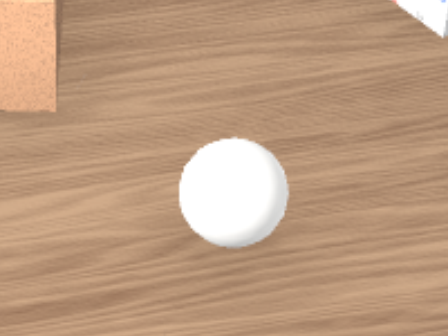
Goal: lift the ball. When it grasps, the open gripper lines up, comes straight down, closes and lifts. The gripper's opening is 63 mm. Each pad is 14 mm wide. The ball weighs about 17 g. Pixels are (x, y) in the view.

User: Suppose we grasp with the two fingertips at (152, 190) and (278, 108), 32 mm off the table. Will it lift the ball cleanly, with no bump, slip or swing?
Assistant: No.
